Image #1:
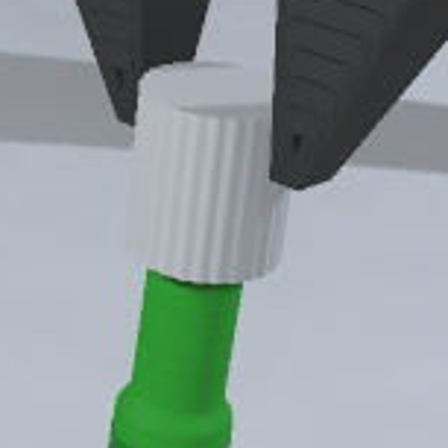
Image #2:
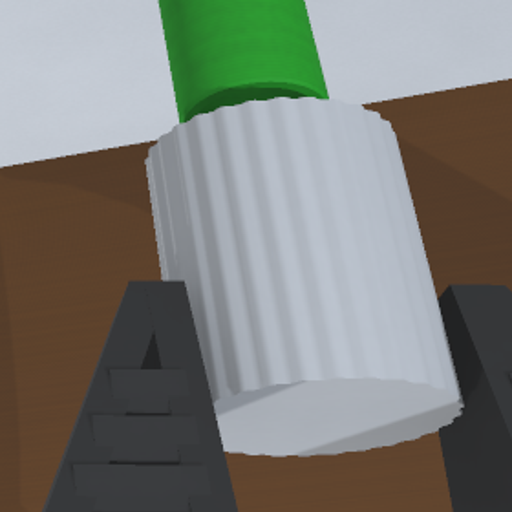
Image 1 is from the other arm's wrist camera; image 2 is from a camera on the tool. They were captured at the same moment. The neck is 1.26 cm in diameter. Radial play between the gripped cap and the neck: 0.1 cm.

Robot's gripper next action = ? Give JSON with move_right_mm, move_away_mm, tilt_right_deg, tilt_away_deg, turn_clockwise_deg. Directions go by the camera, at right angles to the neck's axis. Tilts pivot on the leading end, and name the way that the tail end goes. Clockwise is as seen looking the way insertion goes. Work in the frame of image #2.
{"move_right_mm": -0.5, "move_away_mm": 0.0, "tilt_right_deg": 1, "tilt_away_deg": -4, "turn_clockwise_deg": 0}
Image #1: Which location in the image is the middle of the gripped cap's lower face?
[203, 247]
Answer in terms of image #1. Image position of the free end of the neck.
[196, 270]
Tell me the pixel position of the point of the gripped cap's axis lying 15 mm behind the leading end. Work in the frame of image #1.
[215, 139]
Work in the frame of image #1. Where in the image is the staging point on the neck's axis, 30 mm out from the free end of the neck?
[230, 47]
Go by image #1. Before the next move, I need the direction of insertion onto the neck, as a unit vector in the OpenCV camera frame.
[-0.13, 0.93, 0.34]
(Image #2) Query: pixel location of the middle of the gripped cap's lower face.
[268, 153]
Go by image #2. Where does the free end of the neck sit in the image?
[255, 119]
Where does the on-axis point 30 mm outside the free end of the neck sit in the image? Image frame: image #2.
[333, 483]
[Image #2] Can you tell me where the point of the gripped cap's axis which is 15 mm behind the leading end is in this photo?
[303, 330]
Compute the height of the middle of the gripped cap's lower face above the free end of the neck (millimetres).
3
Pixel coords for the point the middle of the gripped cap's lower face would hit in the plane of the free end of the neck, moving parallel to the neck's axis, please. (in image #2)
[260, 118]
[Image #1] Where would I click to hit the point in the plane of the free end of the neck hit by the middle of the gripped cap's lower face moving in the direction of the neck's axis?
[199, 271]
